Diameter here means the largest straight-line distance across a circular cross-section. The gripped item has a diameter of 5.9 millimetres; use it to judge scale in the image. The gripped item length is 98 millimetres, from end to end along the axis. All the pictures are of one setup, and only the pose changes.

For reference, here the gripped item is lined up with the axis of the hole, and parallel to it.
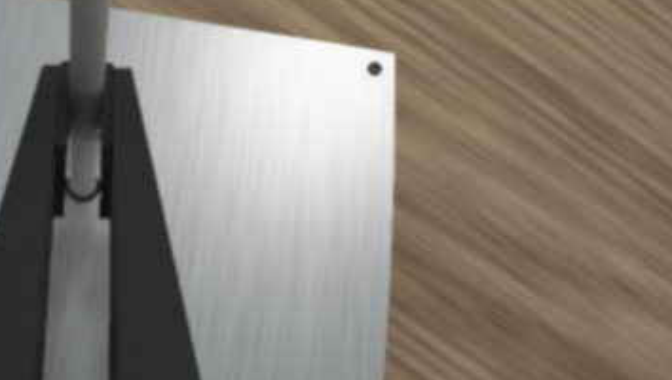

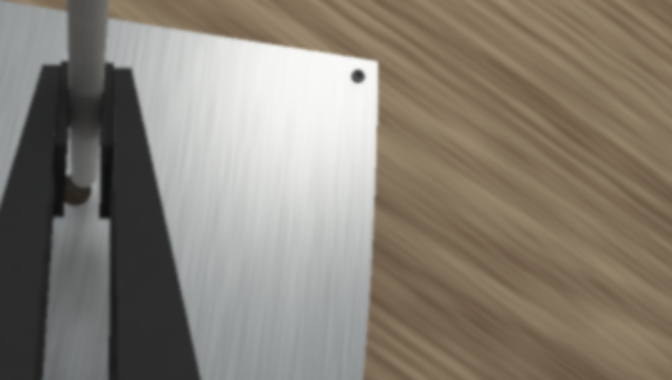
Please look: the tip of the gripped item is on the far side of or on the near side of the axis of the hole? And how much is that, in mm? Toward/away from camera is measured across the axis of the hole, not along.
0.1 mm to the far side

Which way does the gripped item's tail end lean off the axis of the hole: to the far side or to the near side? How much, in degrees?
3.0° to the near side

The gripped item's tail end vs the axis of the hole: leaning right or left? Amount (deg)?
0.4° left

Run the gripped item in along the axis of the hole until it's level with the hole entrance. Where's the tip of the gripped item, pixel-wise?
(83, 189)

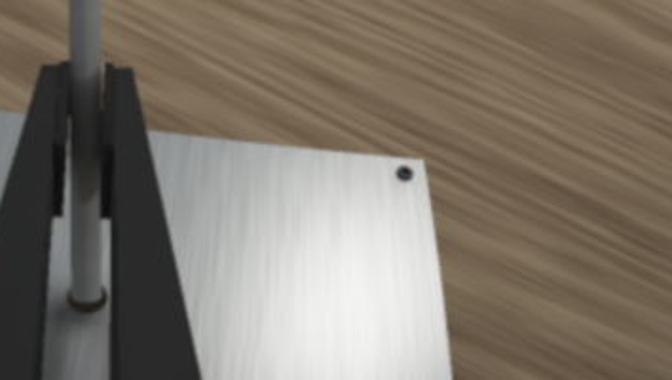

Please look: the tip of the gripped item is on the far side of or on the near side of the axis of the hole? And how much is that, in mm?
2.0 mm to the near side

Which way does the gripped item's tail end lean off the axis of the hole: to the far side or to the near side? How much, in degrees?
31.7° to the far side

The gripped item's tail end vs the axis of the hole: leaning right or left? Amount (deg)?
1.1° left

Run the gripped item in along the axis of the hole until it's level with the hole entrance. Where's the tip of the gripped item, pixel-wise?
(86, 305)

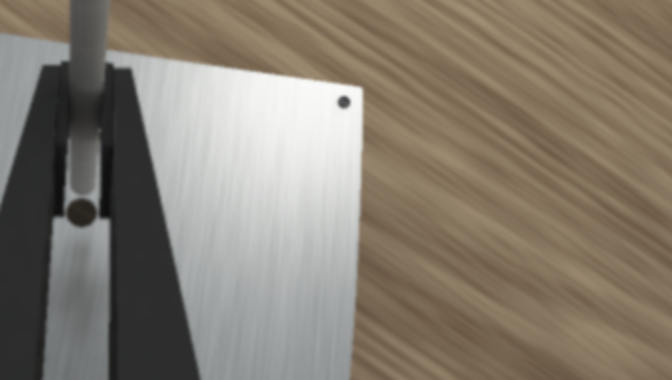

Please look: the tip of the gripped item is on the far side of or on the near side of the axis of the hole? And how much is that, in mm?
1.8 mm to the near side

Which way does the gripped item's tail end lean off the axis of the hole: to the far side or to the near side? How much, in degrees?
0.0°

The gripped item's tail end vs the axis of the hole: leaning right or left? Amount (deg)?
0.0°

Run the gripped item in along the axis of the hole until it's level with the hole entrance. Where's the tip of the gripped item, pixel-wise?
(81, 219)
